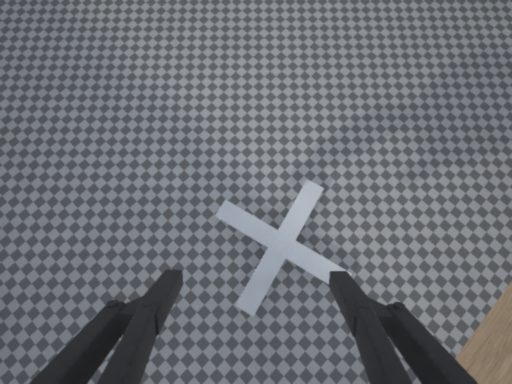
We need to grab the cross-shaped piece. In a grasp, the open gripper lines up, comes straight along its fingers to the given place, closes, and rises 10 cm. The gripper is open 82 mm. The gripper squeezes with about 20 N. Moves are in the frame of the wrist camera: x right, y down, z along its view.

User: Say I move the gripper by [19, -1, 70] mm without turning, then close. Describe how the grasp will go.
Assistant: It's held firmly, and lifts cleanly.
